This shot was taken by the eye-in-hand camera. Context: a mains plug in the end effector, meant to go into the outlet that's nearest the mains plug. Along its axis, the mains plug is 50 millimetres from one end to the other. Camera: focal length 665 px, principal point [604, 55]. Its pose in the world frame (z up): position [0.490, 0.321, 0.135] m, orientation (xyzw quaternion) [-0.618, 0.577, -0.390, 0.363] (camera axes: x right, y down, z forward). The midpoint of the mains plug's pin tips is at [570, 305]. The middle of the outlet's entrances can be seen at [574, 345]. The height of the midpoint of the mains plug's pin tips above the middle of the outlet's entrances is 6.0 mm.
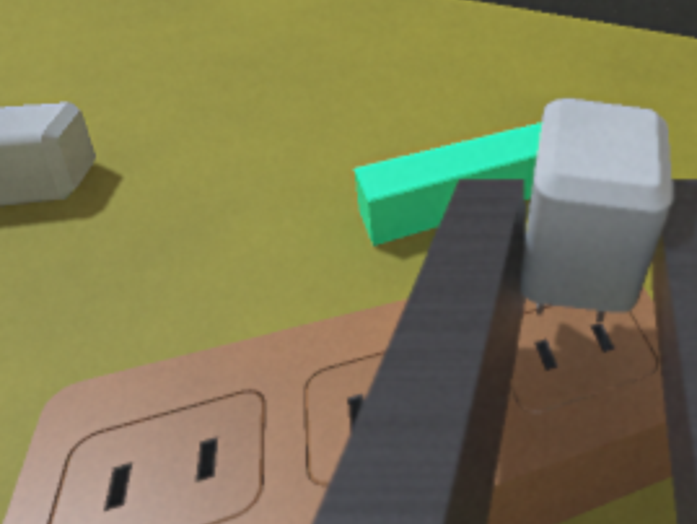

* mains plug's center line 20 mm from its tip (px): [583, 248]
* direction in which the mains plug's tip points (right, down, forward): [-0.16, 0.79, 0.60]
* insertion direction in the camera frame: [-0.06, 0.90, 0.43]
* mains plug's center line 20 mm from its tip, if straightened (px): [574, 232]
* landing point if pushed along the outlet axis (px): [569, 326]
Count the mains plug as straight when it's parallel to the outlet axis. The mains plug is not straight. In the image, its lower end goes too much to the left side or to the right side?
left
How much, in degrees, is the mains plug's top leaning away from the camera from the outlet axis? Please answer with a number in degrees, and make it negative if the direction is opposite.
-12
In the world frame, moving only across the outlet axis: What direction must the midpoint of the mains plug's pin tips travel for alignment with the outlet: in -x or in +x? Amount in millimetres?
5.0 mm -x
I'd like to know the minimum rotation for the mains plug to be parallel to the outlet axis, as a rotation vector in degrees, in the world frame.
[-6, 11, 0]
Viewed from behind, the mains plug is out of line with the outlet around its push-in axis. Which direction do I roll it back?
Counterclockwise
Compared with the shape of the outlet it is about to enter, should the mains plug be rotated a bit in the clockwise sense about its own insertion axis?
No
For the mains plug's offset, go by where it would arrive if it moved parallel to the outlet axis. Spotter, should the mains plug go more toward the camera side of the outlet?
Yes
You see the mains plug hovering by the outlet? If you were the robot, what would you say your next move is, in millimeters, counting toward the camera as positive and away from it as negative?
+5.1 mm
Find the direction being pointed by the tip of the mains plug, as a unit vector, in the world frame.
[0.20, 0.10, -0.98]
